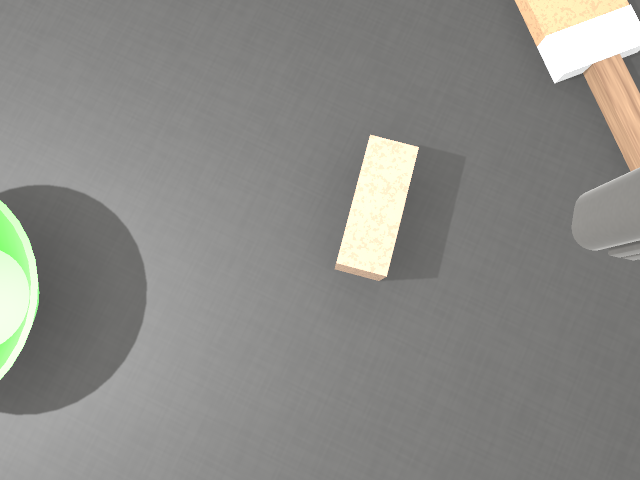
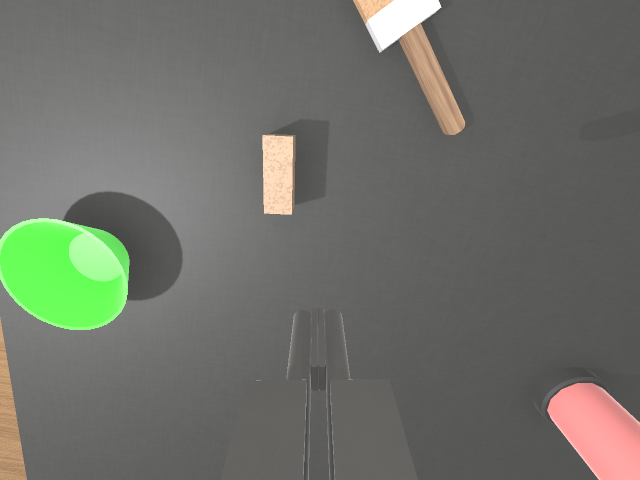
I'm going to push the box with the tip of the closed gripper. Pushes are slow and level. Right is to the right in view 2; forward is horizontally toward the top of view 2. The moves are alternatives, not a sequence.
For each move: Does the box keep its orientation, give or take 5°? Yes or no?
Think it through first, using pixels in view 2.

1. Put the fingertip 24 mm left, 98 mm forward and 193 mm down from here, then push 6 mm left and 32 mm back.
Center of mass: (280, 173)
Path: (290, 104) to (285, 141)
The line of the push goes through the center of mass.
That leaves almost no lever to turn it.
Answer: Yes

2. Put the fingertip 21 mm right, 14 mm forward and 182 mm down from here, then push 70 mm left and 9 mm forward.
Center of mass: (280, 173)
Path: (338, 196) to (266, 187)
Looking along the push, its line passes 13 mm left of the center of mass.
Pushing on the left turns it clockwise.
Answer: No

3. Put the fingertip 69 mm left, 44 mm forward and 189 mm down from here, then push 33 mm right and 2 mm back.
Center of mass: (280, 173)
Path: (246, 164) to (280, 165)
Looking along the push, its line passes 8 mm left of the center of mass.
Pushing on the left turns it clockwise.
Answer: No

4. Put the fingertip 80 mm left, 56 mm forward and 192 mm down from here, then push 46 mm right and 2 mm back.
Center of mass: (280, 173)
Path: (233, 150) to (282, 153)
Looking along the push, its line passes 19 mm left of the center of mass.
Pushing on the left turns it clockwise.
Answer: No

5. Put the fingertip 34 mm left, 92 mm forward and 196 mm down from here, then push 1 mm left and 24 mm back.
Center of mass: (280, 173)
Path: (281, 110) to (280, 138)
The line of the push goes through the center of mass.
That leaves almost no lever to turn it.
Answer: Yes

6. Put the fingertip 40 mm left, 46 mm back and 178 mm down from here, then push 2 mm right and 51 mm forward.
Center of mass: (280, 173)
Path: (278, 253) to (278, 205)
The line of the push goes through the center of mass.
That leaves almost no lever to turn it.
Answer: Yes
